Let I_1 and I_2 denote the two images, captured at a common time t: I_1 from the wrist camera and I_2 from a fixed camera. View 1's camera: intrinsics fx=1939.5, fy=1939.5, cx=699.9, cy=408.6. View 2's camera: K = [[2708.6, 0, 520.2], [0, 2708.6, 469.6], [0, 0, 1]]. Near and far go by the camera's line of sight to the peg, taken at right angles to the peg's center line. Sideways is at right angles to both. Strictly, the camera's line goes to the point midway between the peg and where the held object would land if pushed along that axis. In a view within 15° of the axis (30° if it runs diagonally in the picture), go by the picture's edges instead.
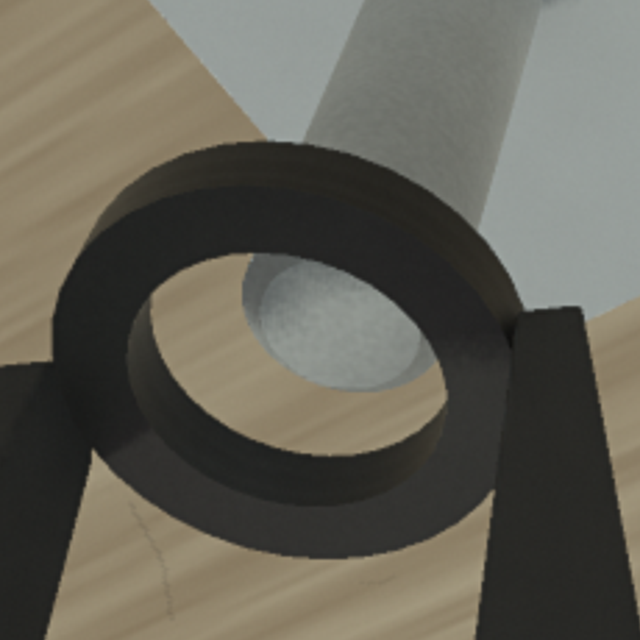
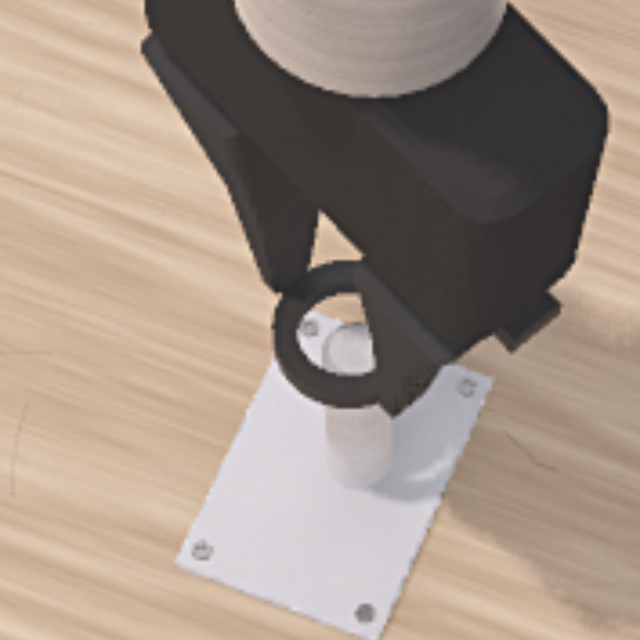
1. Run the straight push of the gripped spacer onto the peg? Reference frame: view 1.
Yes. It's lined up and straight, so push it straight on.
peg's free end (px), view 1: [340, 325]
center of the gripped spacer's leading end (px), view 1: [305, 336]
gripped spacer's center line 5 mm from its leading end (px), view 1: [291, 374]
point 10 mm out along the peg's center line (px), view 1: [312, 403]
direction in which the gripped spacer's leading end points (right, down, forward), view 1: [0.06, -0.62, 0.78]
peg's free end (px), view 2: [356, 350]
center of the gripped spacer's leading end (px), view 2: [349, 340]
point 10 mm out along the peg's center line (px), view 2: [355, 330]
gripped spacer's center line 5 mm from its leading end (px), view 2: [349, 330]
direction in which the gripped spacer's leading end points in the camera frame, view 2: [-0.05, 0.41, 0.91]
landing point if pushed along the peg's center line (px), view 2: [349, 342]
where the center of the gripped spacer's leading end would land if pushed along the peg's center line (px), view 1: [309, 326]
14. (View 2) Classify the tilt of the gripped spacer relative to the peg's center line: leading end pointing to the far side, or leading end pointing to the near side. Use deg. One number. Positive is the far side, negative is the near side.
0
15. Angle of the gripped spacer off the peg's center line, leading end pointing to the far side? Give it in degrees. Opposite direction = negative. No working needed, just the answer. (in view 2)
0
